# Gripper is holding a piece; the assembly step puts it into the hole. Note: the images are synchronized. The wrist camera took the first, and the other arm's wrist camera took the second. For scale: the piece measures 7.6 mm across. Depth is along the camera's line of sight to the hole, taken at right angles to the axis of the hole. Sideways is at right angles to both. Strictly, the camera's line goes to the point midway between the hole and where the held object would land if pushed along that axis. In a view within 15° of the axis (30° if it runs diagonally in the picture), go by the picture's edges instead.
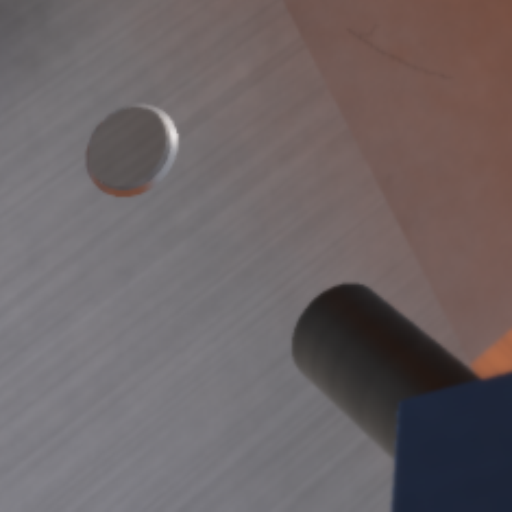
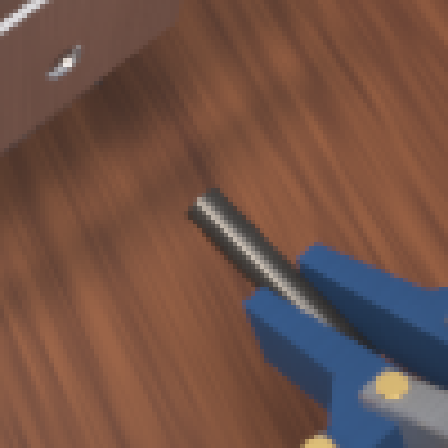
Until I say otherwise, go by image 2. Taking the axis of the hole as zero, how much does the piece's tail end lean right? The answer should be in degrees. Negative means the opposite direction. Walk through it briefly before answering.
Leading end at [201, 201]
20 mm back along its center line: [283, 285]
If it were straight, that would be at [283, 285]
The difference has a component of 0.0 px left
At about 5.84 px/mm, that's 0.0 / 5.84 = 0.0 mm
Its tail end leans asin(0.0 / 20) = 0° that way
Answer: 0
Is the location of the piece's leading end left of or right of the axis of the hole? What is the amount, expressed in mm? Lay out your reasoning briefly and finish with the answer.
Leading end at [201, 201], hole at [64, 62]
Gap along the axis ≈ 37.0 mm
Pushed straight in, it lands at [64, 62]
Its miss has a component of 0.1 px right
Scale that way ≈ 5.24 px/mm
Offset = 0.1 / 5.24 = 0.0 mm
Answer: 0.0 mm
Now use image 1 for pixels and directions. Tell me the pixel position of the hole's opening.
[132, 150]
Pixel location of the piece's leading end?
[338, 332]
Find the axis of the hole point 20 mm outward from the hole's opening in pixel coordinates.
[232, 238]
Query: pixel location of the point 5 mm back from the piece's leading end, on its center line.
[375, 364]
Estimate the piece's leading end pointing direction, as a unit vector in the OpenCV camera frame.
[-0.55, -0.26, 0.79]
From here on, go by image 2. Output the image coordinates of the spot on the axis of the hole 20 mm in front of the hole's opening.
[136, 135]
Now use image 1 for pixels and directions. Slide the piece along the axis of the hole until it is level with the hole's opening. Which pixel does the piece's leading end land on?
[132, 151]
